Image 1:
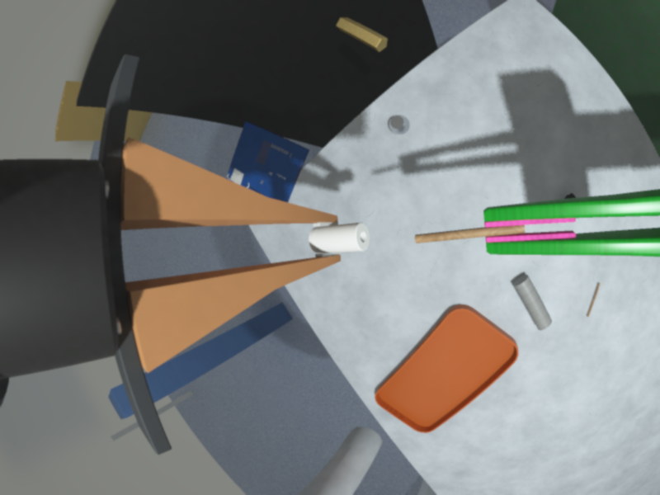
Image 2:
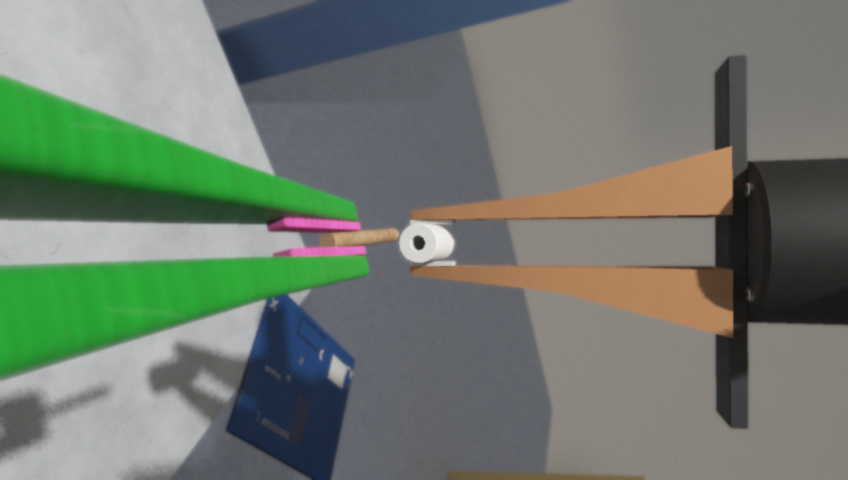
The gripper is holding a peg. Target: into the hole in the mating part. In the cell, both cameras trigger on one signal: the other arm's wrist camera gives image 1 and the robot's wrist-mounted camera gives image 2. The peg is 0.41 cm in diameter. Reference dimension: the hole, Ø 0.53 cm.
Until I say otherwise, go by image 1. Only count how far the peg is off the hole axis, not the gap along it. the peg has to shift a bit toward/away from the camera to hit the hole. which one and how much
toward, 0.8 mm

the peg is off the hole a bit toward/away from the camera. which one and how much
away, 0.8 mm

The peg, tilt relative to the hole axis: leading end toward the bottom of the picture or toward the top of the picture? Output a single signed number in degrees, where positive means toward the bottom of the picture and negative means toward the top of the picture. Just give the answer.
2.5

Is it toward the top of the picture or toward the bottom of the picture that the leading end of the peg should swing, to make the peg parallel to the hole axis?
up
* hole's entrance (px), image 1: (363, 236)
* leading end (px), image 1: (416, 239)
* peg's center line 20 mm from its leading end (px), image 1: (458, 234)
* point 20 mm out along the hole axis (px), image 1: (400, 234)
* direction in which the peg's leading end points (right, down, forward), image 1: [-0.82, 0.08, 0.57]
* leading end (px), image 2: (392, 234)
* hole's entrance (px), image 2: (417, 243)
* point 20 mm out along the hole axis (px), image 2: (401, 243)
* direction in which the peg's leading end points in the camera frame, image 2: [0.26, -0.04, 0.96]
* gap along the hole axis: 27.1 mm
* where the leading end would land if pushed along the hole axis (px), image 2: (415, 235)
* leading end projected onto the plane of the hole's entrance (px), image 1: (364, 242)

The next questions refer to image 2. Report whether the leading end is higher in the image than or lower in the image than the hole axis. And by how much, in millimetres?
2.7 mm higher

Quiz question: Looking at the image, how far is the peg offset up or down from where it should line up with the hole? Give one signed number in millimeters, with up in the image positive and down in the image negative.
+2.7 mm

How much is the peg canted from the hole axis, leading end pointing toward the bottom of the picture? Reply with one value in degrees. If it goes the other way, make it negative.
-2.5

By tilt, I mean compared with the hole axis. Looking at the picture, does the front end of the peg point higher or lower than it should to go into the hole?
higher
